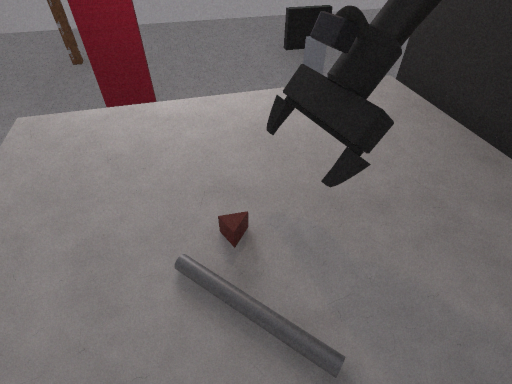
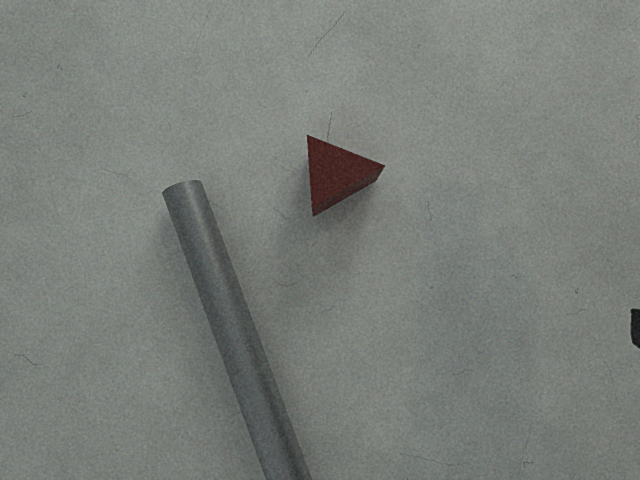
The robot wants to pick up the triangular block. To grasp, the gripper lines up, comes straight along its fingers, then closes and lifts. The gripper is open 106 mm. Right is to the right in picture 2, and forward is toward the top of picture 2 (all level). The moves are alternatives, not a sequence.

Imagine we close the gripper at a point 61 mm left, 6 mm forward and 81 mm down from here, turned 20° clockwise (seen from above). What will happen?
A finger catches its edge, and pushes it aside.

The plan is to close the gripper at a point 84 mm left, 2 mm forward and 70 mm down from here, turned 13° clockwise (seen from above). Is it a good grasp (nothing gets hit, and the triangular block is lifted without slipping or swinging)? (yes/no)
yes

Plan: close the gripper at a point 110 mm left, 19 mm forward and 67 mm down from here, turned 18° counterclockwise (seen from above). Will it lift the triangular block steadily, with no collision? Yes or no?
No

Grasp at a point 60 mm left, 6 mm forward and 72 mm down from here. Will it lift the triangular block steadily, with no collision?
No

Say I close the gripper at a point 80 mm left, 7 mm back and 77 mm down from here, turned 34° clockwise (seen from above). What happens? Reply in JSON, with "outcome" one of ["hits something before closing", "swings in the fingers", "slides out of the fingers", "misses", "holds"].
{"outcome": "holds"}

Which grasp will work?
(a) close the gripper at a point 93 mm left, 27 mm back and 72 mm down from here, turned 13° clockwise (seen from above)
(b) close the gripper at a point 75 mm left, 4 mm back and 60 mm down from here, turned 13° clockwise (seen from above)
(a)

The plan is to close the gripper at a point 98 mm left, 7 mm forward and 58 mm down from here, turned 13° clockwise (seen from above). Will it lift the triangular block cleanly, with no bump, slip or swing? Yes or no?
No

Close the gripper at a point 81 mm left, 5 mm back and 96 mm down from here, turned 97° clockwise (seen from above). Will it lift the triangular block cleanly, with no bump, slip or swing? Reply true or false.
false

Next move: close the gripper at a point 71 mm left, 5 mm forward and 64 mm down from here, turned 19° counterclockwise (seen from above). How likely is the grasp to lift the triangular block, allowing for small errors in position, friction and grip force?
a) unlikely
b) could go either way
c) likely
b
